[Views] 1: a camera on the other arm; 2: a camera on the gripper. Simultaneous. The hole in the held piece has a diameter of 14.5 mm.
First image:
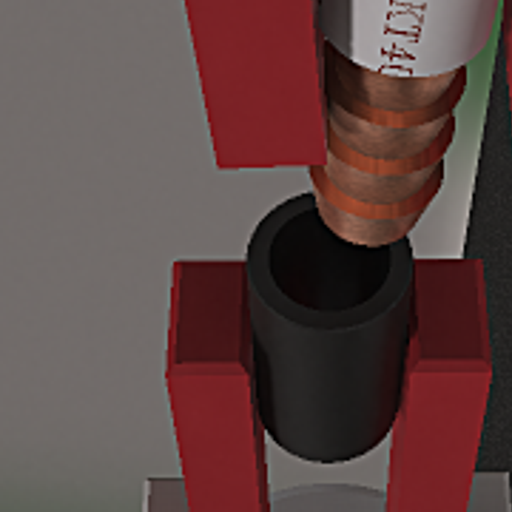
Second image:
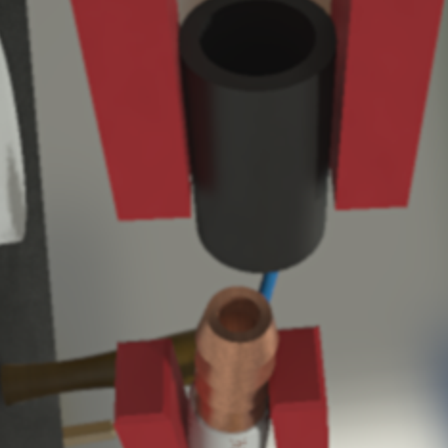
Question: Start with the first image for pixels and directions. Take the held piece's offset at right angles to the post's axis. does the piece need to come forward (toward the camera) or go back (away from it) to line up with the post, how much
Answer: forward, 4.5 mm

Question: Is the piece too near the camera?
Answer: No

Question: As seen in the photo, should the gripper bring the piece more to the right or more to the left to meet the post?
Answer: It should bring it more to the right.

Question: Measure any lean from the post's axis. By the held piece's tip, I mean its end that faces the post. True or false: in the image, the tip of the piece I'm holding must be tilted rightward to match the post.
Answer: True

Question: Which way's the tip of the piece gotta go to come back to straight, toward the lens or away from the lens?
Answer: Away

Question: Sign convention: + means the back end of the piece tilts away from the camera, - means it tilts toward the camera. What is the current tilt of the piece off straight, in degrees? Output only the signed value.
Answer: +2
